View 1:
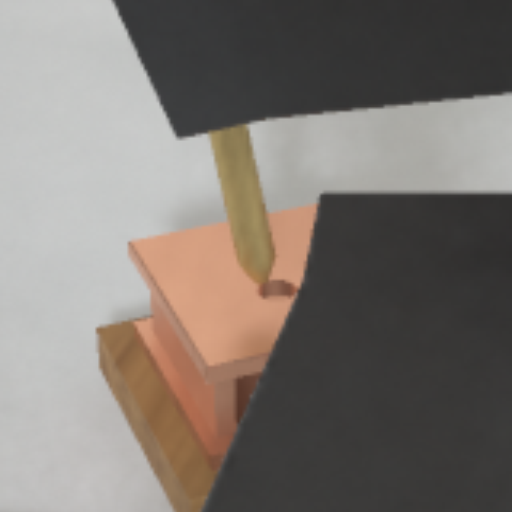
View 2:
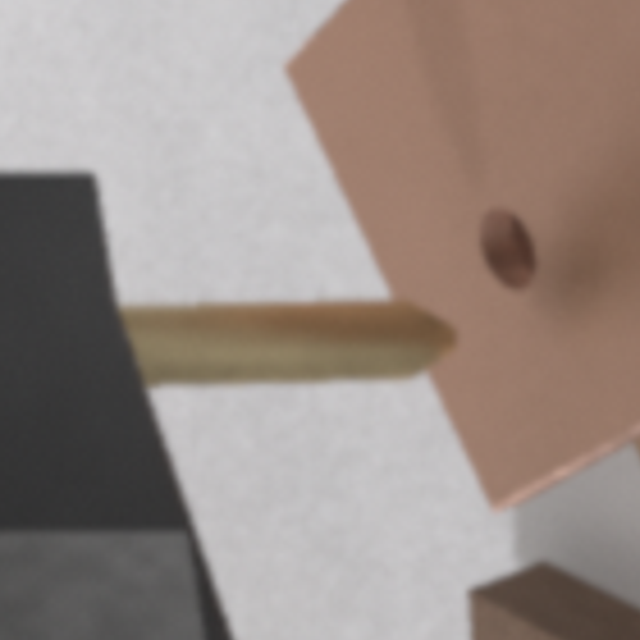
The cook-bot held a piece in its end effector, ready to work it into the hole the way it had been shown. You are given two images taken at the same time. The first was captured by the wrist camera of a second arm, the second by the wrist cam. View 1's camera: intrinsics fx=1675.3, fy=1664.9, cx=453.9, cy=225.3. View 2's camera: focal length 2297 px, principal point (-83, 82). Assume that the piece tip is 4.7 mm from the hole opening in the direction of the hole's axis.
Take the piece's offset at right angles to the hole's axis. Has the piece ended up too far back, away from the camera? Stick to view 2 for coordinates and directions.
Yes

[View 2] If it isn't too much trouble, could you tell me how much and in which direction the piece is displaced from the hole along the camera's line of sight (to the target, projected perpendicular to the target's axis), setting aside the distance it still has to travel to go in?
2.9 mm away from the camera

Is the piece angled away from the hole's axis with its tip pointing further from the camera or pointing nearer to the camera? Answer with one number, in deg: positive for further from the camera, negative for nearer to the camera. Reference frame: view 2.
-8

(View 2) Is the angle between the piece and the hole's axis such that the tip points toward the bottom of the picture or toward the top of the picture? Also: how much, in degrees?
Down, 15°

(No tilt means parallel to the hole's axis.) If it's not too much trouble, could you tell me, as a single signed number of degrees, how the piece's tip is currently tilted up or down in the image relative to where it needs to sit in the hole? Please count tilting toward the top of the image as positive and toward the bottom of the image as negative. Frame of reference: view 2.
-15°

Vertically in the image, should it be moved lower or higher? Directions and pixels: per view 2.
Higher

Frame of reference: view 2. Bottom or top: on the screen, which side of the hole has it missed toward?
bottom

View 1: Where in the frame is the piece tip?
(261, 281)

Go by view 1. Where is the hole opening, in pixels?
(277, 290)

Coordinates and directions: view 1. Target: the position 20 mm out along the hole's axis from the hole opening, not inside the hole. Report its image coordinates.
(274, 169)

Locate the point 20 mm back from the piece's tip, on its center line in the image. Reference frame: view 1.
(232, 147)

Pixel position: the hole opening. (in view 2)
(507, 248)

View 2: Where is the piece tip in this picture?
(451, 338)

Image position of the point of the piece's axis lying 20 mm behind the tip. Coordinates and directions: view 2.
(169, 345)

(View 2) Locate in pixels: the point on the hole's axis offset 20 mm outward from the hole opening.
(261, 326)

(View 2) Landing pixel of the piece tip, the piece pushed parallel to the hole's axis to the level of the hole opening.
(506, 320)

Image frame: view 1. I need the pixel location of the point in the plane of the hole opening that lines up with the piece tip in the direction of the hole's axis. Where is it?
(262, 309)

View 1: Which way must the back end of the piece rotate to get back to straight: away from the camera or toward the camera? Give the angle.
Toward the camera, 14°

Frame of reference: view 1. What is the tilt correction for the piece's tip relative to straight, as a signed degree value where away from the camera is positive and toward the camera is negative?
+14°
